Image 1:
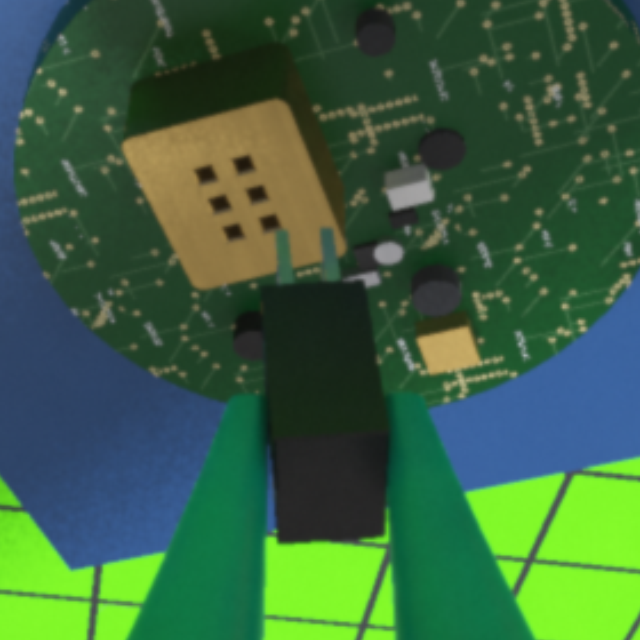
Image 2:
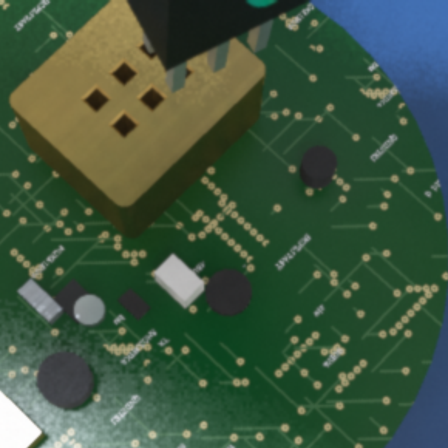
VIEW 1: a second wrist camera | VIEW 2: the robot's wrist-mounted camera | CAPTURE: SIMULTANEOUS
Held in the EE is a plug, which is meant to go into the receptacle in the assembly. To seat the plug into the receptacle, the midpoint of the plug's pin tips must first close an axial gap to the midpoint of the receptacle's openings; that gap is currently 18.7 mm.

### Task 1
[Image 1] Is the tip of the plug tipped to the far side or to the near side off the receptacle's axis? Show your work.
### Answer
Tip at (304, 267)
30 mm back along its center line: (328, 461)
If it were straight, that would be at (304, 468)
The difference has a component of 6.5 px to the near side
At about 6.37 px/mm, that's 6.5 / 6.37 = 1.0 mm
Its rear end leans asin(1.0 / 30) = 2° that way, so its tip points to the far side
Answer: far side
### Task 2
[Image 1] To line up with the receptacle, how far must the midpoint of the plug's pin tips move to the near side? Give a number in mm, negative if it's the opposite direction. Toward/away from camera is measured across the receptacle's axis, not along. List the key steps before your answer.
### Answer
Image 1: tip at (304, 267), receptacle at (237, 200)
Image 2: tip at (204, 44), receptacle at (137, 84)
Let g be the gap along the axis, d the offset away from image 1's camera, and s the offset to the right in image 1
s ≈ 8.4 mm
In image 1 it looks 7.4 mm out along the axis: 0.64 g + 0.77 d - 0.03 s = 7.4
In image 2 it looks 7.9 mm across the axis (right is positive): -0.95 d + 0.3 s = 7.9
Solving: g = 18.8 mm, d = -5.7 mm
Answer: -5.7
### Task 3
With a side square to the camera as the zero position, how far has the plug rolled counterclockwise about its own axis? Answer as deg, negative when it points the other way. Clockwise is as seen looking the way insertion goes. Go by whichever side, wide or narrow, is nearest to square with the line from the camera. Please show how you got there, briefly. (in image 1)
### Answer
Across its tip, its midline runs from (276, 269) to (332, 266)
Square to the camera, that would run from (276, 271) to (332, 264)
So it's rolled about 4° clockwise
Answer: -4
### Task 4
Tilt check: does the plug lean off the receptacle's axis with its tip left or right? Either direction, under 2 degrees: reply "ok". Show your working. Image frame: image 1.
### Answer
Tip at (304, 267)
30 mm back along its center line: (328, 461)
If it were straight, that would be at (304, 468)
The difference has a component of 22.8 px right
At about 9.91 px/mm, that's 22.8 / 9.91 = 2.3 mm
Its rear end leans asin(2.3 / 30) = 4° that way, so its tip points left
Answer: left
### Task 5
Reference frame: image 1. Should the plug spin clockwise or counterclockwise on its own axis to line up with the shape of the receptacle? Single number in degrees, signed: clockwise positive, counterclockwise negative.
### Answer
-17
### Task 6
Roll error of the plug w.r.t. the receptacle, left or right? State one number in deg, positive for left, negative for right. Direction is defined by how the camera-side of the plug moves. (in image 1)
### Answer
-17
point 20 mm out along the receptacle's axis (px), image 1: (231, 308)
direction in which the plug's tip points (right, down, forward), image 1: [-0.07, -0.67, 0.74]
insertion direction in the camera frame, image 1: [0.00, -0.70, 0.72]
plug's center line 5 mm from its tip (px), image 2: (207, 21)
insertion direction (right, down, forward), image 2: [0.00, 0.18, 0.98]
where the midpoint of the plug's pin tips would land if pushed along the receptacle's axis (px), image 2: (205, 121)
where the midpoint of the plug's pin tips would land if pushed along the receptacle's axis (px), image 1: (304, 167)
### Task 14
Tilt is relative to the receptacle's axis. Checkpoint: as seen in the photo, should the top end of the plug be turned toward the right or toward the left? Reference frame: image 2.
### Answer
left
